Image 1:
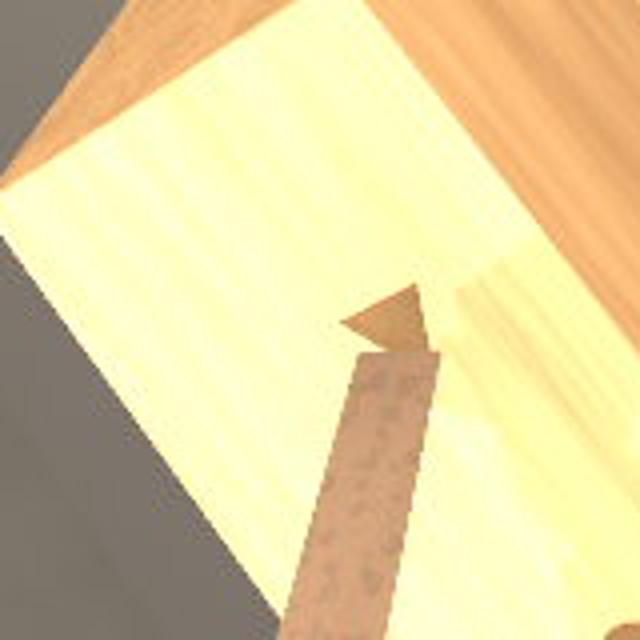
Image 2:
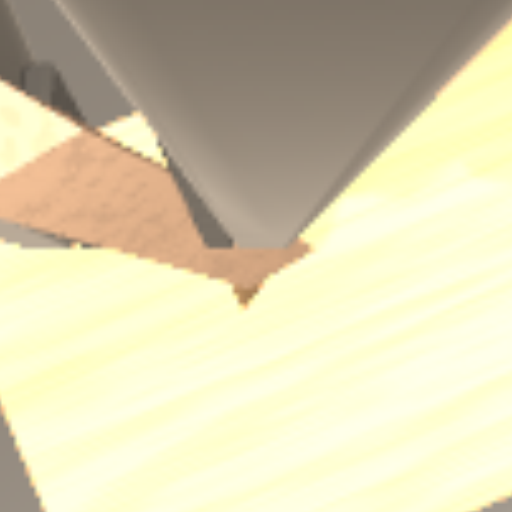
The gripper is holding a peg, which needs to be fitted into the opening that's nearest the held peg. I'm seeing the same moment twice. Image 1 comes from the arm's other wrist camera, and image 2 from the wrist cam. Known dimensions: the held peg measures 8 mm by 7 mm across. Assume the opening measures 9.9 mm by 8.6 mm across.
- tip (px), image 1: [406, 377]
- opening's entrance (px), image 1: [396, 328]
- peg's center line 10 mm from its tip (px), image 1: [383, 480]
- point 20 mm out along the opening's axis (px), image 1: [338, 564]
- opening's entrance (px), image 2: [249, 257]
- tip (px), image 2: [272, 249]
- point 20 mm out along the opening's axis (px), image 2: [216, 247]
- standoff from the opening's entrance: 2 mm
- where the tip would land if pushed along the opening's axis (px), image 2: [275, 250]
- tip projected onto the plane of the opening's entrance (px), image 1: [411, 355]
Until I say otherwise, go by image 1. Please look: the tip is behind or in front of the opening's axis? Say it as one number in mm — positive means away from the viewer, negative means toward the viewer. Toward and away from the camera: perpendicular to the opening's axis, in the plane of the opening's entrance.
+2
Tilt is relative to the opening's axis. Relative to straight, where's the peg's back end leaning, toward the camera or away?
It's leaning toward the camera.
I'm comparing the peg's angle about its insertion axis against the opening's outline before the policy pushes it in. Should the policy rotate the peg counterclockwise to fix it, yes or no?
Yes.
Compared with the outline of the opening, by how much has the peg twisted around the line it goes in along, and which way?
Clockwise, 24°.
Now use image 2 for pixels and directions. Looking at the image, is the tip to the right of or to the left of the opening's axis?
right
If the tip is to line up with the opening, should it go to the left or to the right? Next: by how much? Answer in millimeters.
3 mm left
